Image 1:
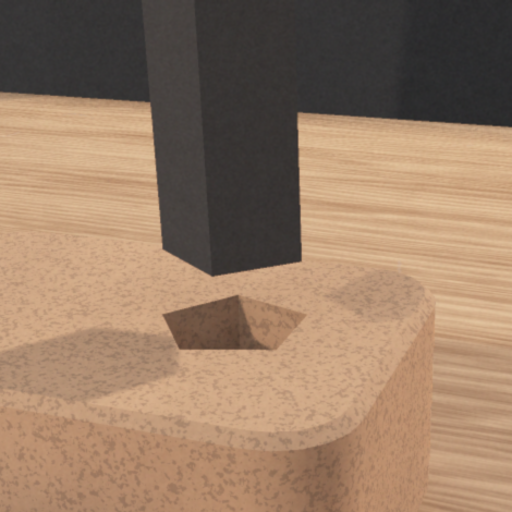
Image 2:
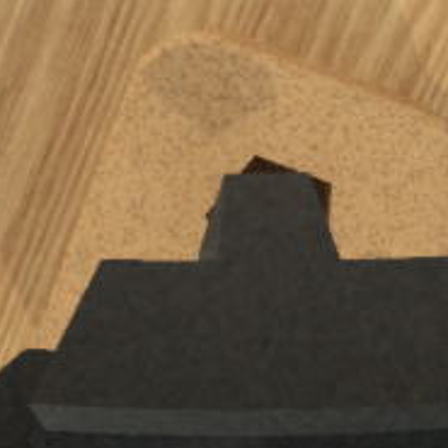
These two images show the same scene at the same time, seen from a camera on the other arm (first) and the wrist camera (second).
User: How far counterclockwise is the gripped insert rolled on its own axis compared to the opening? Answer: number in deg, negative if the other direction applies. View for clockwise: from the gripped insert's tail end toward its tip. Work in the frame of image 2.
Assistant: 21
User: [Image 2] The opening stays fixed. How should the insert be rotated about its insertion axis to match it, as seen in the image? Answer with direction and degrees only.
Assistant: clockwise 21 degrees
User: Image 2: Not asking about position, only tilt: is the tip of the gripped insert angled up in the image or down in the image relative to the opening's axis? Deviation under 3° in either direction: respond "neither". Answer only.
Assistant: neither
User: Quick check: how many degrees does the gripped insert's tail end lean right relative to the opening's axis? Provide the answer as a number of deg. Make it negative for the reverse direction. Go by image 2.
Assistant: 3
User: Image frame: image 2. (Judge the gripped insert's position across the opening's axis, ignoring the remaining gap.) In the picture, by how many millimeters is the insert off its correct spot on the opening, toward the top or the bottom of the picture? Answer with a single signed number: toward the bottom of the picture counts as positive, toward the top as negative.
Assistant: -1.1 mm
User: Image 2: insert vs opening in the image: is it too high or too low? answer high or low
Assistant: high
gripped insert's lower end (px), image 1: (238, 246)
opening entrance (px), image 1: (232, 323)
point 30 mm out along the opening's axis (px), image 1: (226, 110)
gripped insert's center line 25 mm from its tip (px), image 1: (228, 64)
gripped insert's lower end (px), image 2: (266, 228)
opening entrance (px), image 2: (273, 220)
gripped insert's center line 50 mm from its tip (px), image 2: (280, 345)
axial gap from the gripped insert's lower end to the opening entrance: 11.1 mm
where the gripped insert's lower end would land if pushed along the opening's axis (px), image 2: (269, 213)
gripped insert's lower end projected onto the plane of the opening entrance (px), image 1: (240, 321)
